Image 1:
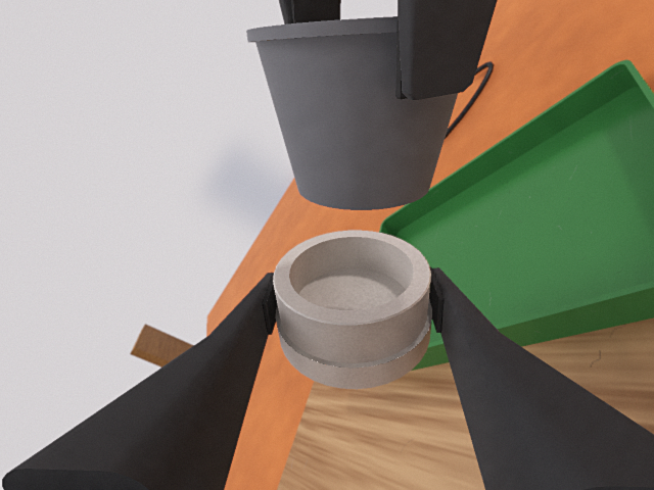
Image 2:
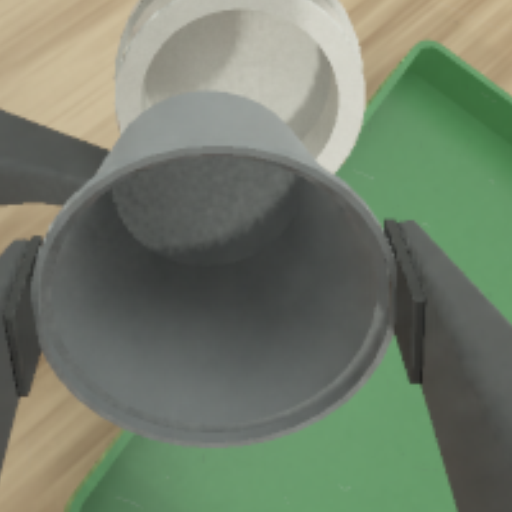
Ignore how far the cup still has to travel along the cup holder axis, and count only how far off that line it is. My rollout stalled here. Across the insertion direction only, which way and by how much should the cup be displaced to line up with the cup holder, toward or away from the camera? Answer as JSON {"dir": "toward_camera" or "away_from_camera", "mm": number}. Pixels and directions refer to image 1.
{"dir": "away_from_camera", "mm": 5}
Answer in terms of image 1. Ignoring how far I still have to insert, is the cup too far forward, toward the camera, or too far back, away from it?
It's too far forward.
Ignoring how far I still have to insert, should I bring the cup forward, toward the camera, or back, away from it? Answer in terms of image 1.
I should bring it back.
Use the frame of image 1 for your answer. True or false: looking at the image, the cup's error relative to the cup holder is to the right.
True
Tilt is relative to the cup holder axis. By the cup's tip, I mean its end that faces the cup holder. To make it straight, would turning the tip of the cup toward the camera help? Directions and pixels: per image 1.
No
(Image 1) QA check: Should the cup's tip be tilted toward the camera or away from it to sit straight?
The tip should be tilted 3° away from the camera.
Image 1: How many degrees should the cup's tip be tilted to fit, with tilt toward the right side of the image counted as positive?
2°
